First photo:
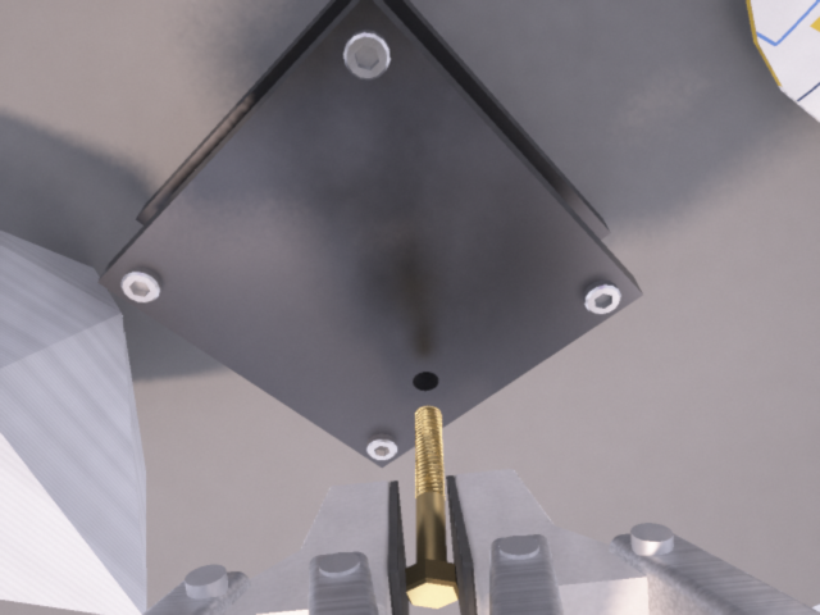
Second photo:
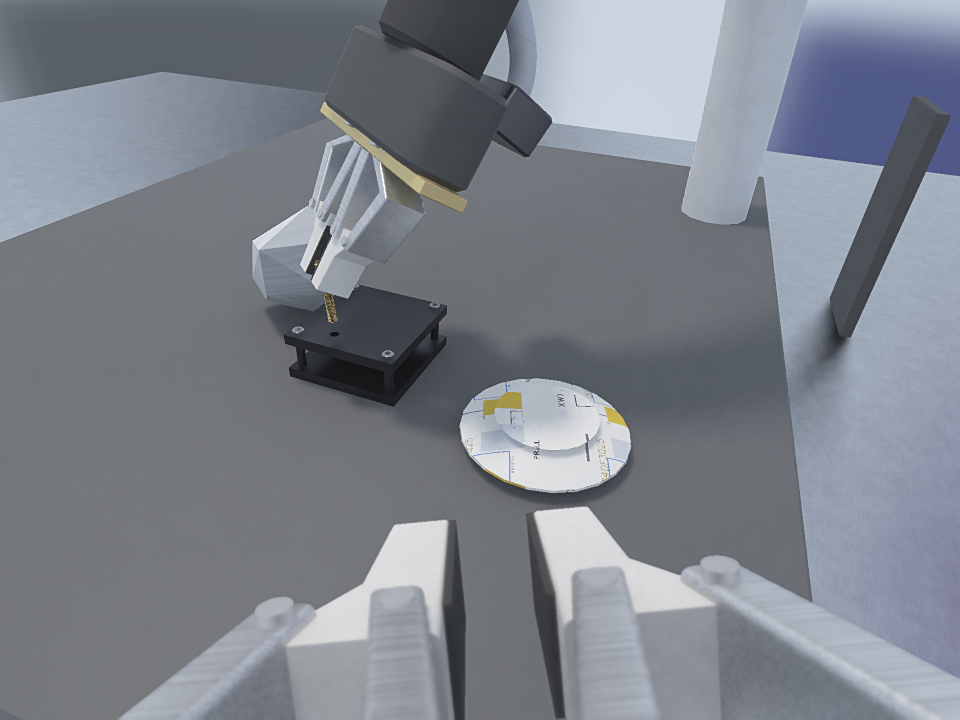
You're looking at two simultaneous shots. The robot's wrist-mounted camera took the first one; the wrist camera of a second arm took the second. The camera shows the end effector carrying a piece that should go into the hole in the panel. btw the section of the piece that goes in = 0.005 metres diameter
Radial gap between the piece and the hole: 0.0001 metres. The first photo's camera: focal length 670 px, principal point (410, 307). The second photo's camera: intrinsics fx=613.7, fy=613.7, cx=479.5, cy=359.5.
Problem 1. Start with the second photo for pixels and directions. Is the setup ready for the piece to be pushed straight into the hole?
No. Swing the piece's back end 4° right, pivoting on its tip. Then guide it straight in.
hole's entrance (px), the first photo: (425, 381)
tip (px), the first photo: (428, 413)
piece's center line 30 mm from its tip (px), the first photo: (431, 565)
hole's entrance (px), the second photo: (334, 334)
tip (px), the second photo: (333, 320)
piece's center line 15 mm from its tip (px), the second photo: (328, 295)
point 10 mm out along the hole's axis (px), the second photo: (333, 318)
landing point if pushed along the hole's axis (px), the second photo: (334, 334)
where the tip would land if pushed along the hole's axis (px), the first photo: (426, 381)
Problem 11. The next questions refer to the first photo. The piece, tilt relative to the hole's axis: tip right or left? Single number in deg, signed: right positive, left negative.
2
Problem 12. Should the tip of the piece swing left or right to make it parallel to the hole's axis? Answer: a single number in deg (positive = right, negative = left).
-2
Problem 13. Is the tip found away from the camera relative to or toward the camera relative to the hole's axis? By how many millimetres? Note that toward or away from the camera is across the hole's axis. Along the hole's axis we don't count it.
away, 0.1 mm
